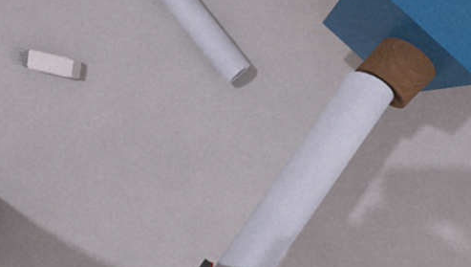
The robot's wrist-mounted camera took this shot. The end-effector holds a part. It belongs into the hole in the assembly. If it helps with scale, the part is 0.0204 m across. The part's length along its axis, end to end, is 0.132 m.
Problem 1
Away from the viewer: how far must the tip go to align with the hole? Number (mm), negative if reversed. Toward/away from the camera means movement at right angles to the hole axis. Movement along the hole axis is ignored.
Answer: 6.9

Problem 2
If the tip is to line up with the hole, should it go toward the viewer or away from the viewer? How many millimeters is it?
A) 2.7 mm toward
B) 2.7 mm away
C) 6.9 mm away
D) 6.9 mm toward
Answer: C

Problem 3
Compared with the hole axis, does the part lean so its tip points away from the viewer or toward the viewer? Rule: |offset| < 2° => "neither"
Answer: away

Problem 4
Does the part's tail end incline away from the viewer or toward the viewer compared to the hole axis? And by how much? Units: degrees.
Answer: toward, 7.8°

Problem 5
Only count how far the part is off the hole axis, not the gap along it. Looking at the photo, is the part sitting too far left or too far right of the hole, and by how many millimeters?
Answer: Too far left, 3.4 mm

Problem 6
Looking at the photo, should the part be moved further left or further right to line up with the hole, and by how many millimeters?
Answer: Further right, 3.4 mm

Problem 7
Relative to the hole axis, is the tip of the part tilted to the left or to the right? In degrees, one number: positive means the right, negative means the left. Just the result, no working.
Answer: -8.6

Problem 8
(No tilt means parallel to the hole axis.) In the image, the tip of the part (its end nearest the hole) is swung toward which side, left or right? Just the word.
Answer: left

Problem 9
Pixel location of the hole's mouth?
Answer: [379, 88]

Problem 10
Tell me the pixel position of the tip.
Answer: [369, 87]

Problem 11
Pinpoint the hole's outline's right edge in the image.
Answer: [398, 104]

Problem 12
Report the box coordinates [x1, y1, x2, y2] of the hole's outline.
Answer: [359, 72, 400, 104]

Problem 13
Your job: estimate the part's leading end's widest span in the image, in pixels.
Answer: 51 px

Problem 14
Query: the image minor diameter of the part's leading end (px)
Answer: 21 px

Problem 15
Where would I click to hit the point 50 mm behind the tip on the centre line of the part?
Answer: [300, 185]

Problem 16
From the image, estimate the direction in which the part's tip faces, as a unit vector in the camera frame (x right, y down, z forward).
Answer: [0.57, -0.82, -0.01]

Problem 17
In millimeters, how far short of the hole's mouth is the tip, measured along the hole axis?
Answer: 3.9 mm

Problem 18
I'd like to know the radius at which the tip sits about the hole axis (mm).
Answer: 7.7 mm
